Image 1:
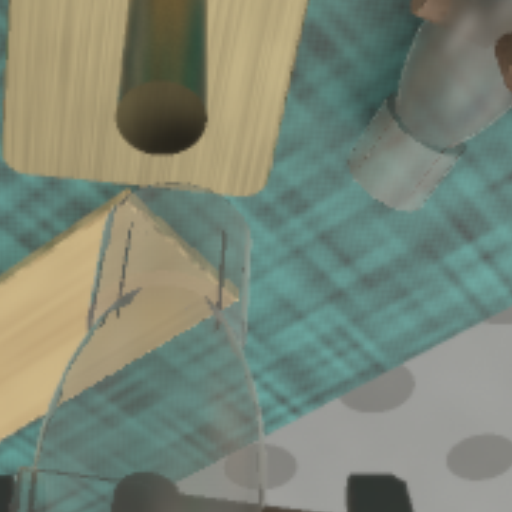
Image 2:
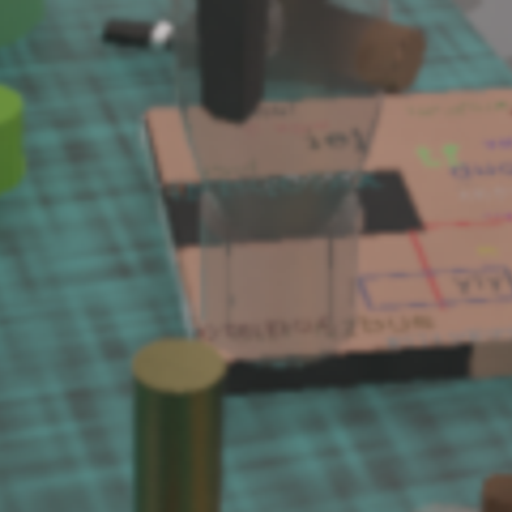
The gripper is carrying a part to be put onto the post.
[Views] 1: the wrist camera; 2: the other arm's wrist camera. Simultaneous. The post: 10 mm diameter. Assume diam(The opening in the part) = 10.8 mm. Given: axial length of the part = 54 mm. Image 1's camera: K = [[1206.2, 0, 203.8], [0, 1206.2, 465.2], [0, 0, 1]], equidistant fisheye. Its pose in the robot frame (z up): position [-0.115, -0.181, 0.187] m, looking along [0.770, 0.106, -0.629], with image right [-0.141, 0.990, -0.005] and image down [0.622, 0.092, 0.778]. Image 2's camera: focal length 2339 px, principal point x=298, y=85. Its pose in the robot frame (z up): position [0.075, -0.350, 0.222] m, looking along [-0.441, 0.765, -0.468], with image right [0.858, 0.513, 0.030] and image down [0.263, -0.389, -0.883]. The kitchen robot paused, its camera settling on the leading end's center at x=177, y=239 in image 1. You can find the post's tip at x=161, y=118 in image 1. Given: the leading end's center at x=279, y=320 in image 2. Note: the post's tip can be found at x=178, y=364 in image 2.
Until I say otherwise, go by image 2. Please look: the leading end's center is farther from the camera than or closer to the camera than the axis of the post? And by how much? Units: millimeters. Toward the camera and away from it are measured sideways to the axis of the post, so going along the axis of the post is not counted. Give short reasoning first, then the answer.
Image 2: leading end at x=279, y=320, post at x=178, y=364
Image 1: leading end at x=177, y=239, post at x=161, y=118
Let g be the gap along the axis, d the offset away from image 2's camera, and s the offset to the right in image 2
s ≈ 10.6 mm
In image 2 it looks 4.7 mm out along the axis: 0.82 g + 0.57 d - 0.01 s = 4.7
In image 1 it looks 2.5 mm across the axis (right is positive): 0.89 d + 0.46 s = 2.5
Solving: g = 7.7 mm, d = -2.7 mm
Answer: closer, 2.7 mm
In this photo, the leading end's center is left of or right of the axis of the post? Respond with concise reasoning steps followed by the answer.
Leading end at x=279, y=320, post at x=178, y=364
Gap along the axis ≈ 7.8 mm
Pushed straight on, it lands at x=277, y=380
Its miss has a component of 99.0 px right
Scale that way ≈ 9.33 px/mm
Offset = 99.0 / 9.33 = 10.6 mm
Answer: right
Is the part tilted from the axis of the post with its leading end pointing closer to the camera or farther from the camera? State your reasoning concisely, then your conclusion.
If it were straight, the part would be seen about 56° from end-on
It's seen about 53° from end-on
Its back end leans 56 - 53 = 3° closer to the camera, so its leading end points farther from the camera
Answer: farther
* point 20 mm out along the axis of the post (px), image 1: x=154, y=235
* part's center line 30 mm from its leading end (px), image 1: x=152, y=447
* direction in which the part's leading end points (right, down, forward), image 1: [0.06, -0.78, 0.63]
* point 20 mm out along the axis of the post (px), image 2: x=179, y=204
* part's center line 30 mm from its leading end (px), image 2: x=280, y=74
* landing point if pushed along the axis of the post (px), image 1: x=178, y=195
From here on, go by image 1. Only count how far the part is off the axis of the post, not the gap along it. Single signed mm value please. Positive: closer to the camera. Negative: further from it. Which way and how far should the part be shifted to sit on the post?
10.7
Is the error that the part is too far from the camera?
Yes
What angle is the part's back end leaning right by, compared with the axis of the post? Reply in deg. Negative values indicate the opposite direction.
-3
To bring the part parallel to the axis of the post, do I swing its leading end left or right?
left
